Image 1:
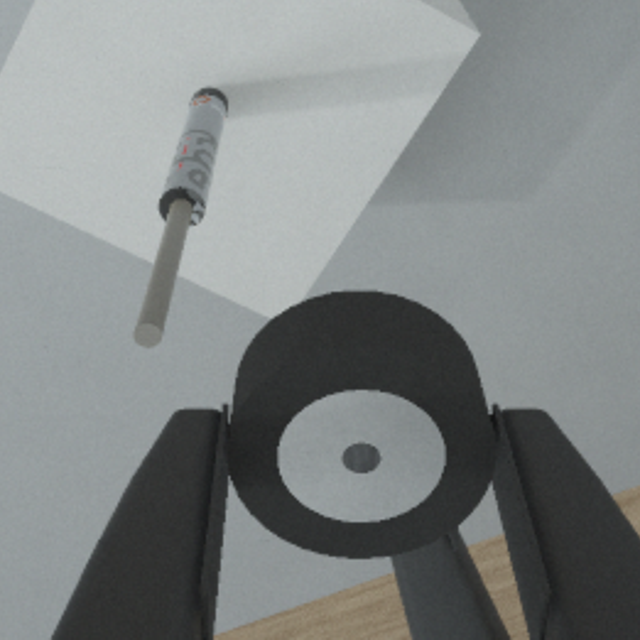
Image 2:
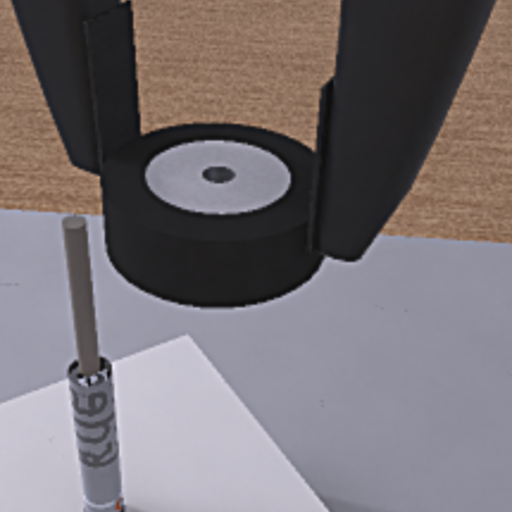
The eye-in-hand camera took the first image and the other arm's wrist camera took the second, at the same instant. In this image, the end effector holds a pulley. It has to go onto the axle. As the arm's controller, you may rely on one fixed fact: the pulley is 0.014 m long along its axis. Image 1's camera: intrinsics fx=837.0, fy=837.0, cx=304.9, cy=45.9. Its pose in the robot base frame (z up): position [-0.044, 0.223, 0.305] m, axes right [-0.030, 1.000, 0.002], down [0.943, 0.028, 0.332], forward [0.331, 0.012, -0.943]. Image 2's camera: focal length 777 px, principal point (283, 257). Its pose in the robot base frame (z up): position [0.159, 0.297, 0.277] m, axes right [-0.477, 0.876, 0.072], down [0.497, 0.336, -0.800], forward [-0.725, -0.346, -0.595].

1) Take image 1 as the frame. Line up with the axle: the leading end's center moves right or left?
left
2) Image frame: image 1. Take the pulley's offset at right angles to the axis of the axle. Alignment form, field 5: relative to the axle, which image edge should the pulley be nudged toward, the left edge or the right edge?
Left edge
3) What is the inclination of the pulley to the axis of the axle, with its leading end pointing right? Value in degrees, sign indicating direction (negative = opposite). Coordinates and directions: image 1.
1
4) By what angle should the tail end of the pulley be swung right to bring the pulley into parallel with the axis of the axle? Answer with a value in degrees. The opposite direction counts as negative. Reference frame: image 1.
1
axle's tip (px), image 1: (147, 335)
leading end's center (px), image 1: (356, 390)
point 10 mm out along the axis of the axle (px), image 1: (137, 374)
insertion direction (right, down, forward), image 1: [0.00, -0.33, 0.94]
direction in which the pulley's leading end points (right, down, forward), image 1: [0.01, -0.32, 0.95]
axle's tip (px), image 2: (74, 221)
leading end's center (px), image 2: (217, 241)
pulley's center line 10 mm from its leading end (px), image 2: (218, 195)
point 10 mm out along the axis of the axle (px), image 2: (69, 181)
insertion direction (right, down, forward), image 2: [-0.07, 0.80, 0.60]
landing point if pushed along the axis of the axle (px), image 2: (216, 285)
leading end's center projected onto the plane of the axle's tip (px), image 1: (353, 347)
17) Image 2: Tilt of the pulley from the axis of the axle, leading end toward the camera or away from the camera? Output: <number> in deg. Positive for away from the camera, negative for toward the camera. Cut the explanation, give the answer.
-1
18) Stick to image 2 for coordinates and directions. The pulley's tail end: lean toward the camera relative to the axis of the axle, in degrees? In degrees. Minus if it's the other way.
-1
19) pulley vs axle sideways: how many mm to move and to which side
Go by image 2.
28.0 mm, left
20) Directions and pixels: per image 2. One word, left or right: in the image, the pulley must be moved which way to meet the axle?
left
